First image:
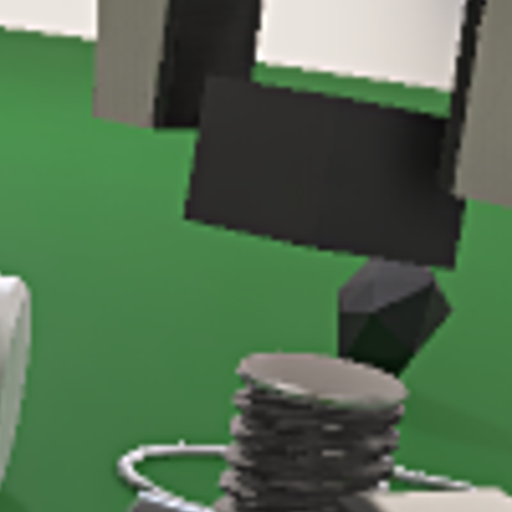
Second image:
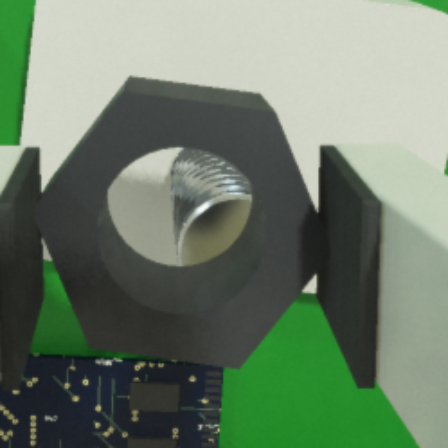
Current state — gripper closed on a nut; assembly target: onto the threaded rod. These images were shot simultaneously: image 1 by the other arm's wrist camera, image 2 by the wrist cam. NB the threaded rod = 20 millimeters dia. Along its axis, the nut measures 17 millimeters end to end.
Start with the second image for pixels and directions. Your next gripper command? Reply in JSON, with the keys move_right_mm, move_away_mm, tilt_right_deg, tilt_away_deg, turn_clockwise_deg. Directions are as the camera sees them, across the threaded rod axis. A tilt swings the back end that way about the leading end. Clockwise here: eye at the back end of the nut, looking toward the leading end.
{"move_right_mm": 6.9, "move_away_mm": 15.8, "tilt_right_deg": 0, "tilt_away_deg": 6, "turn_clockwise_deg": 0}

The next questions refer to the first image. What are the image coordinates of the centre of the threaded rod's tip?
(324, 373)

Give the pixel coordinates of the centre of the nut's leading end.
(322, 241)

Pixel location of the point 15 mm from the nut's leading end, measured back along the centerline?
(344, 117)

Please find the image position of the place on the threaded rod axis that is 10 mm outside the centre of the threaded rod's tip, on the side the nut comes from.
(339, 286)

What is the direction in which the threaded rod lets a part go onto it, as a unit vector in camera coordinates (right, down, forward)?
[-0.11, 0.97, 0.20]

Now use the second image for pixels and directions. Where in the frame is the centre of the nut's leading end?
(179, 195)

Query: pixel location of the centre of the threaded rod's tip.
(237, 253)

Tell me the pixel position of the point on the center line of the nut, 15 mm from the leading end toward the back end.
(181, 226)

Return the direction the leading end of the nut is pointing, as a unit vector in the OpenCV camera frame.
[0.03, -0.06, 1.00]

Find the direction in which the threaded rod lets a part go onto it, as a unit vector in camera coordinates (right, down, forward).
[0.00, -0.16, 0.99]

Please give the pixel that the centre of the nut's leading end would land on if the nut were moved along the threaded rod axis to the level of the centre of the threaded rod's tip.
(176, 167)

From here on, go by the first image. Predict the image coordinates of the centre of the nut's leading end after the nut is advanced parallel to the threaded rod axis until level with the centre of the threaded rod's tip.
(306, 338)
